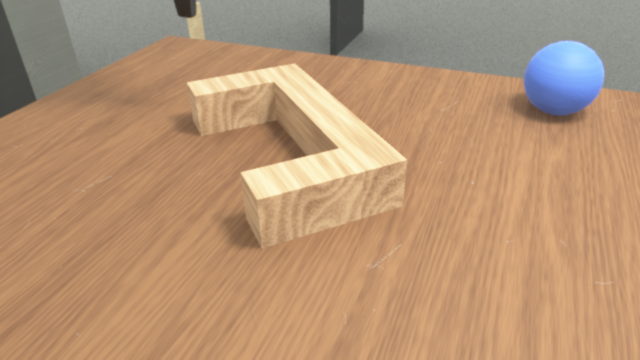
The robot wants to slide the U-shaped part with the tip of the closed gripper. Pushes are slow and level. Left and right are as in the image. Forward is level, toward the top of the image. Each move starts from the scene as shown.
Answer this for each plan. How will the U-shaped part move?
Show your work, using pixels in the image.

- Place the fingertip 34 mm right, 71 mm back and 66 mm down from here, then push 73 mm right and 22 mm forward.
Center of mass: [297, 133]
Path: [231, 146] to [339, 129]
Looking along the push, its line passes 5 mm left of the center of mass.
Pushing on the left turns it clockwise.
Answer: It slides, and turns clockwise by about 10° (seen from above).

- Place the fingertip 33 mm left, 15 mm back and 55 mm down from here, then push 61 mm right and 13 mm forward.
Center of mass: [297, 133]
Path: [150, 96] to [234, 88]
Looking along the push, its line passes 71 mm left of the center of mass.
Pushing on the left turns it clockwise.
Answer: It slides, and turns clockwise by about 15° (seen from above).

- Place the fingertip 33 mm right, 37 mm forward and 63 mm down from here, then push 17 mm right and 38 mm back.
Center of mass: [297, 133]
Path: [248, 79] to [264, 98]
The line of the push goes through the center of mass.
That leaves almost no lever to turn it.
Answer: It slides along with almost no turn.

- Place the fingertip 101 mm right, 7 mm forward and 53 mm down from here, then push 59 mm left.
Center of mass: [297, 133]
Path: [329, 80] to [254, 81]
Looking along the push, its line passes 70 mm right of the center of mass.
Pushing on the right turns it counterclockwise.
Answer: It slides, and turns counterclockwise by about 20° (seen from above).

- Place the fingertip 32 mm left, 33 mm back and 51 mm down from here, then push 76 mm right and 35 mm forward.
Center of mass: [297, 133]
Path: [144, 103] to [256, 82]
Looking along the push, its line passes 73 mm left of the center of mass.
Pushing on the left turns it clockwise.
Answer: It slides, and turns clockwise by about 25° (seen from above).
